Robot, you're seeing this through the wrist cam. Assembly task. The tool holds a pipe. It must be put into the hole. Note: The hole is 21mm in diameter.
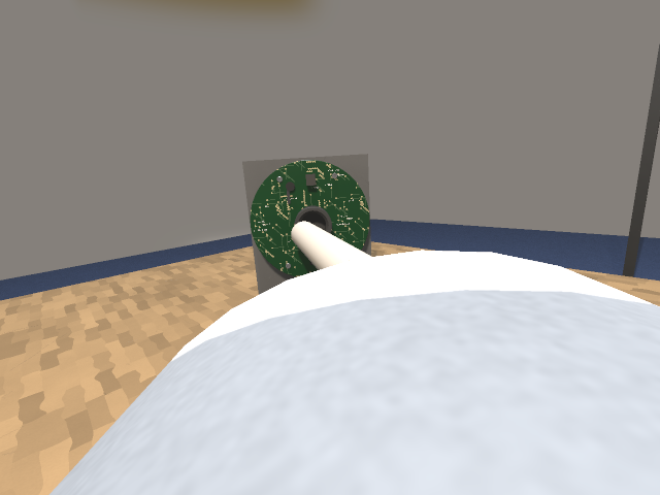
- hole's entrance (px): (313, 226)
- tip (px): (304, 234)
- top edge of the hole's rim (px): (313, 213)
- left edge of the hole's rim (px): (300, 226)
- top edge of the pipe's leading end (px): (303, 221)
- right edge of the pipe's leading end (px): (316, 233)
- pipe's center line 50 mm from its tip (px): (318, 245)
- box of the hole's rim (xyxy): [300, 213, 326, 238]
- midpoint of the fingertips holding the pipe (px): (361, 278)
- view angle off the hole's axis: 9°
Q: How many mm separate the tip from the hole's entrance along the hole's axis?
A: Can't tell exactly from nearly end-on: about 0 to 15 mm. A side view would settle it.
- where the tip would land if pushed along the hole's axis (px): (304, 233)
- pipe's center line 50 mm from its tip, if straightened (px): (302, 247)
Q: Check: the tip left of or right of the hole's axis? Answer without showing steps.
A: left
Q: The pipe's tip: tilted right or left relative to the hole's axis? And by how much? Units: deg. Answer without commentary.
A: left, 11°
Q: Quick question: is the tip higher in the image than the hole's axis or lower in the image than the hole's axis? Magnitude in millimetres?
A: lower, 6.0 mm
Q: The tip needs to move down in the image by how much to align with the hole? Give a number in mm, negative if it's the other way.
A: -6.0
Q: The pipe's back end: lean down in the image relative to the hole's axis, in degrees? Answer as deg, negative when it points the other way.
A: -1
